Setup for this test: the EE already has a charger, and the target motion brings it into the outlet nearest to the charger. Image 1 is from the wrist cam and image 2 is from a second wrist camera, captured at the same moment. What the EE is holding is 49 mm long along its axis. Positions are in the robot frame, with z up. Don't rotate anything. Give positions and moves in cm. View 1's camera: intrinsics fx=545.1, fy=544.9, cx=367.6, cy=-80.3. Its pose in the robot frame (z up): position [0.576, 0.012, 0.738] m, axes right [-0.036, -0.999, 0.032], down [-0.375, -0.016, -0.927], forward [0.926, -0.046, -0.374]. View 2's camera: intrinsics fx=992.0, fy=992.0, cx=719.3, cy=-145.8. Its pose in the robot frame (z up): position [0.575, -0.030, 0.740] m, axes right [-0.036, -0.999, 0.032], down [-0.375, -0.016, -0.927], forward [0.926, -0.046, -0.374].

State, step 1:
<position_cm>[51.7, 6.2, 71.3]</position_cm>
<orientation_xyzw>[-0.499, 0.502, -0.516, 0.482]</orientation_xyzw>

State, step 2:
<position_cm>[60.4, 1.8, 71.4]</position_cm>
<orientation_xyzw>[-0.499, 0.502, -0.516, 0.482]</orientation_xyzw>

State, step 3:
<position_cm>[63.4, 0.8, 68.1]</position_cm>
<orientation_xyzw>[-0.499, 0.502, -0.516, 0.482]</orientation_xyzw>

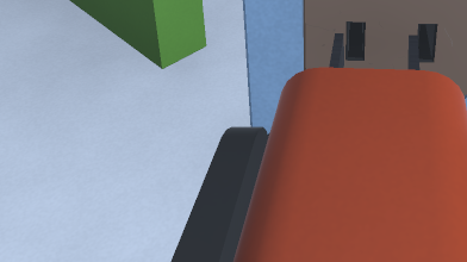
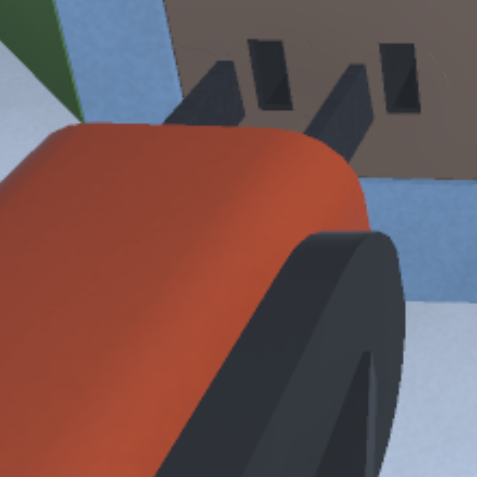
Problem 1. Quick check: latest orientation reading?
[-0.499, 0.502, -0.516, 0.482]
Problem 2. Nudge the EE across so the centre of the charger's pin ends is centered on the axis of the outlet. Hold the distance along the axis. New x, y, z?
[63.4, 0.5, 68.1]
